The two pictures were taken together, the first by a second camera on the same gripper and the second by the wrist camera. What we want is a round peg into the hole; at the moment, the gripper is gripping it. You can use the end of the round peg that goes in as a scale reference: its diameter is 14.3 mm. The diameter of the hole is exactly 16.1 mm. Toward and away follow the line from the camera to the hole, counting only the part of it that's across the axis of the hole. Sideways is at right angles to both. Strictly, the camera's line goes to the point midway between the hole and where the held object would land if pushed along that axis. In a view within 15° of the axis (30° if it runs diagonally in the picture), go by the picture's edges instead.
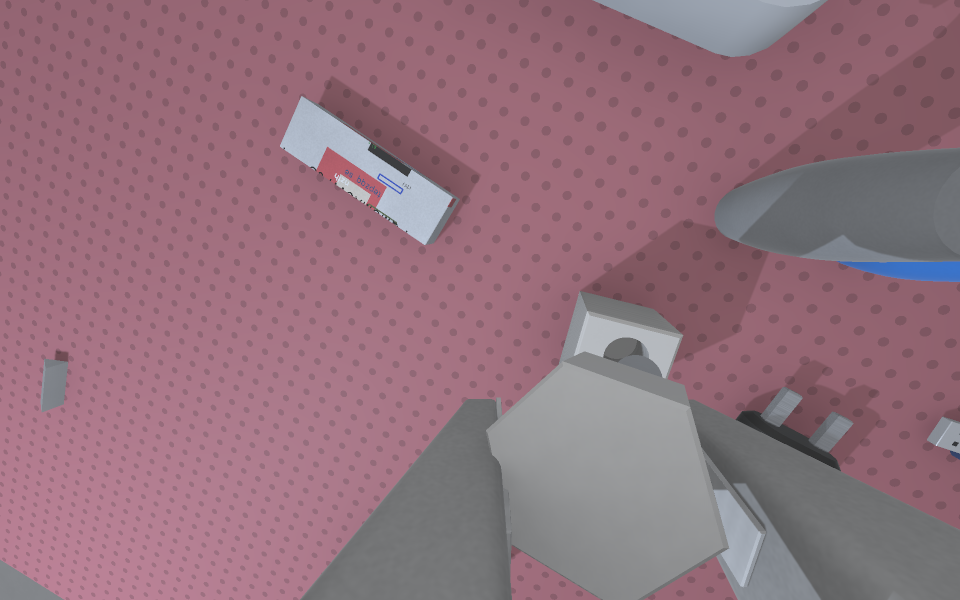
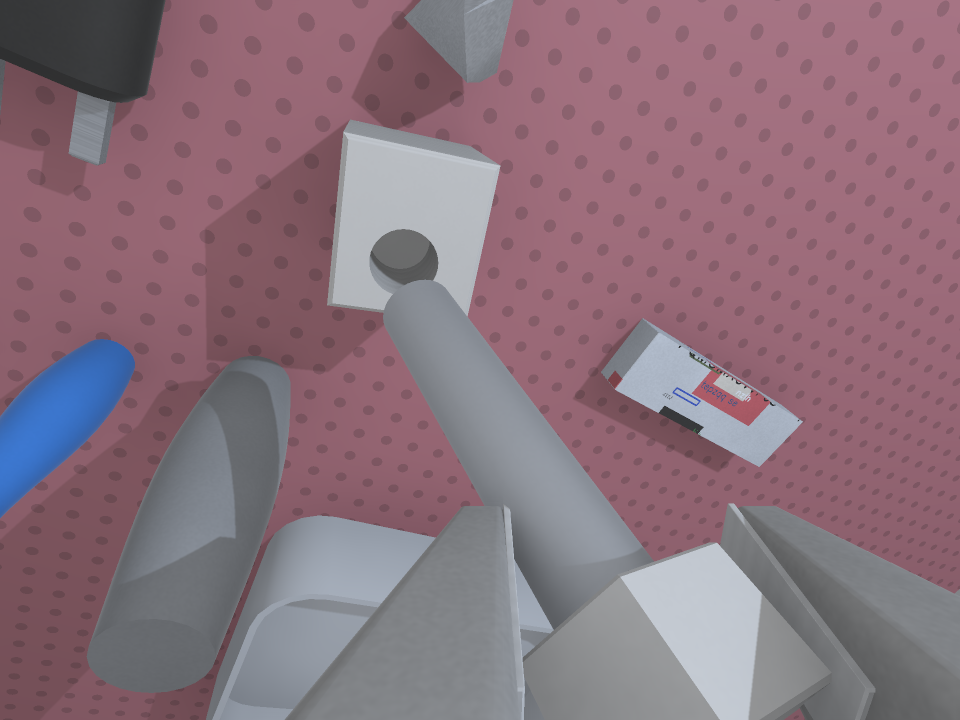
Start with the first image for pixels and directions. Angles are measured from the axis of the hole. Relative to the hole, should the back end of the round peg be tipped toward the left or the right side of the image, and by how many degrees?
Toward the right side, 7 degrees
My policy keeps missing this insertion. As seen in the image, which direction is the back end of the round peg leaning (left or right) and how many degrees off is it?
Left, 7 degrees
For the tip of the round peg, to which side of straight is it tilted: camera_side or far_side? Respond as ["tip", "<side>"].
["tip", "far_side"]
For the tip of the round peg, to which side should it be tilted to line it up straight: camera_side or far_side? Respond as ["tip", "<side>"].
["tip", "camera_side"]
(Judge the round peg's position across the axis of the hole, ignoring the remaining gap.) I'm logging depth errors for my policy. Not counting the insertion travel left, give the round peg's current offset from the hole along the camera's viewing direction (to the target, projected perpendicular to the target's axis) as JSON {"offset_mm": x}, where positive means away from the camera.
{"offset_mm": -2}
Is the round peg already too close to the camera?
Yes
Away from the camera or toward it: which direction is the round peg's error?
Toward the camera.
